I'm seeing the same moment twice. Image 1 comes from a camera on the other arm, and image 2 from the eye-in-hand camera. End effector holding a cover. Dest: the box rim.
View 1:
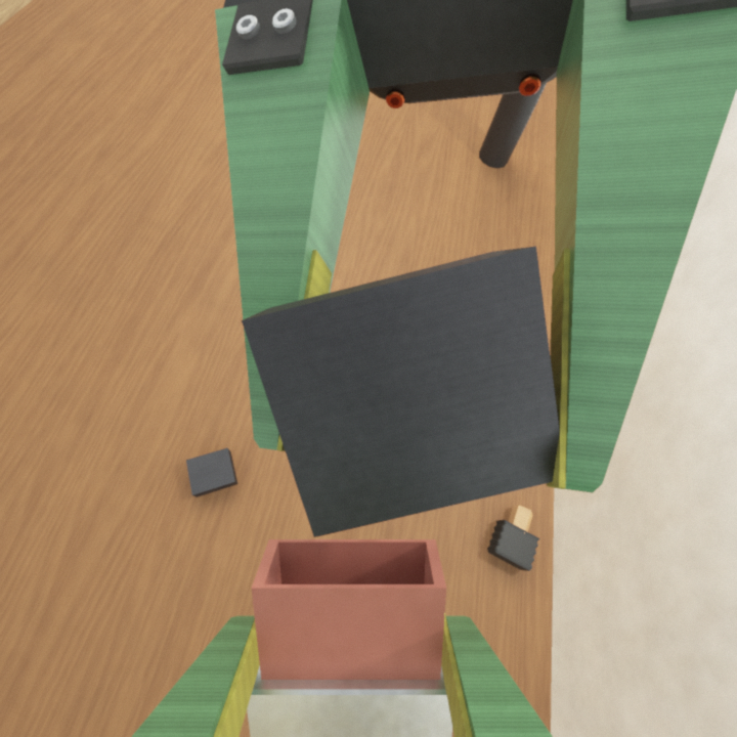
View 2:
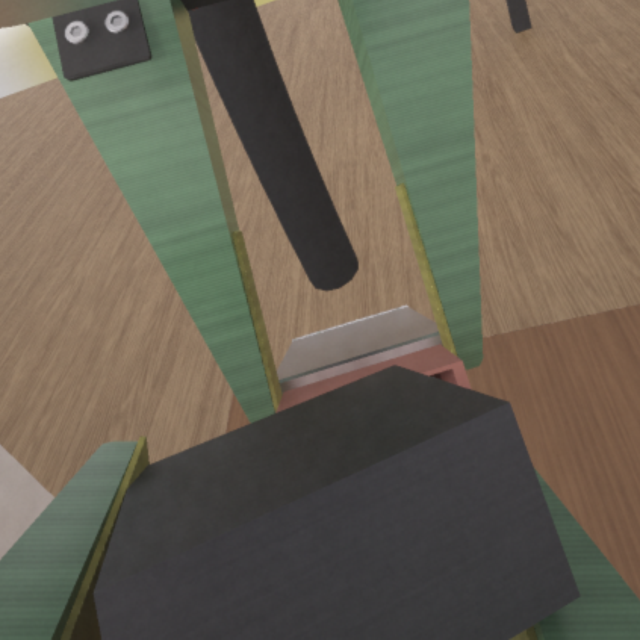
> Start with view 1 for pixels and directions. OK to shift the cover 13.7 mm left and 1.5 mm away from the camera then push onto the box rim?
No. Swing the cover's tail end 14° right, pivoting on its leading end. Twist it 2° clockwise, as seen from its tail end. Then make that move, and push it straight on.
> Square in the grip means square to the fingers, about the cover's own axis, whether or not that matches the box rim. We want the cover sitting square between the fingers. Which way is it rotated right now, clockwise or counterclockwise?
Right now it's rotated counterclockwise, by 17°.
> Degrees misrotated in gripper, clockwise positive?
-17°
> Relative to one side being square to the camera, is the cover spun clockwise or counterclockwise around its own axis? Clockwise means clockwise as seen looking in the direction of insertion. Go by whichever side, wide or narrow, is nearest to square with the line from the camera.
counterclockwise
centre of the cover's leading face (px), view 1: (428, 480)
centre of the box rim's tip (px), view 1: (350, 561)
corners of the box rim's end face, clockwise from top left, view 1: (269, 539), (435, 539), (446, 588), (251, 588)
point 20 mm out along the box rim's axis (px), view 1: (349, 466)
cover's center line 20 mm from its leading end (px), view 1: (403, 369)
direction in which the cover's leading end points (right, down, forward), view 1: [0.24, 0.94, 0.26]
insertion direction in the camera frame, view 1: [0.00, 0.96, 0.28]
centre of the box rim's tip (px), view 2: (379, 427)
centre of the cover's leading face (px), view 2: (289, 477)
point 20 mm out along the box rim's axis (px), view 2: (390, 467)
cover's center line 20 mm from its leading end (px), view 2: (320, 532)
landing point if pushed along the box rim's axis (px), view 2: (297, 437)
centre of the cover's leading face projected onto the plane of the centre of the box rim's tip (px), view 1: (424, 570)
